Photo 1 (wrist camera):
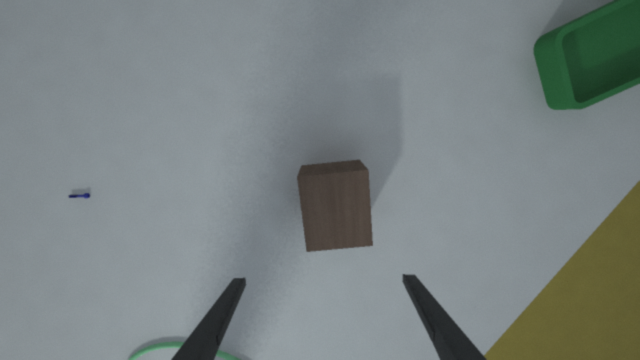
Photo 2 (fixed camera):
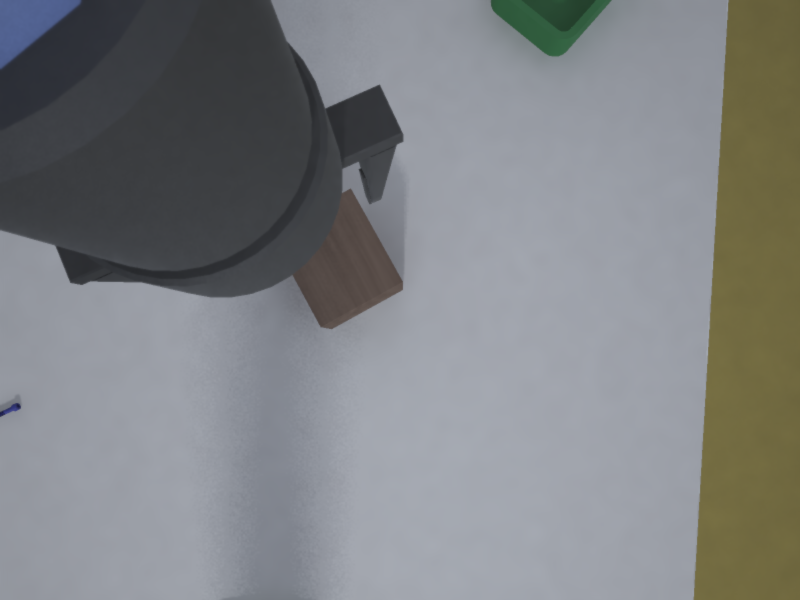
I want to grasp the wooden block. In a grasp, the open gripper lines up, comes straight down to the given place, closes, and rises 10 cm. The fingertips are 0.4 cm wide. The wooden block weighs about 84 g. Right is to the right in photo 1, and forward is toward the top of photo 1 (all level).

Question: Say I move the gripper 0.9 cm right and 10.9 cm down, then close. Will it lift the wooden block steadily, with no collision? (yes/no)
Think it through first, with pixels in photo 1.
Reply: Open fingertips: (291, 202) and (374, 200)
Their height above the table: 1.5 cm
Way in: clear.
The fingers overlap it by 2.9 cm from their tips.
Width at the pads: 5.1 cm
Once gripped, the pads press on it about 5° from head-on.
Weight: about 84 g
Center of mass: (334, 202), 0.1 cm horizontally from the middle of where it's gripped
The pads can hold that.
Answer: yes

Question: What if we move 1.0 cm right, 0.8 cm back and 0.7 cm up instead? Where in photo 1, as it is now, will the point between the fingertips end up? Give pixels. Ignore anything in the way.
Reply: (346, 305)

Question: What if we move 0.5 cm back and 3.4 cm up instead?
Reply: (325, 356)
